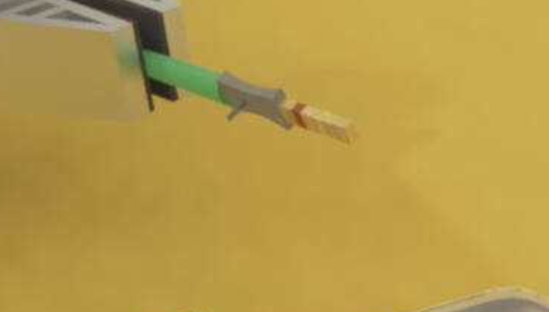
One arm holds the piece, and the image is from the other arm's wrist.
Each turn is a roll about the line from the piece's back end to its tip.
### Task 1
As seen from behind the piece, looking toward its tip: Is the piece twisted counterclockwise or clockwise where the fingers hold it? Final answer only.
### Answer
Clockwise

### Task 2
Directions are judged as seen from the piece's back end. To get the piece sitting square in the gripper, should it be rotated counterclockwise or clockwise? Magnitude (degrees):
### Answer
21° counterclockwise

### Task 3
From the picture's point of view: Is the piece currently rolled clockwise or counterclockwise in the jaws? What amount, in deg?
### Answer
21° counterclockwise
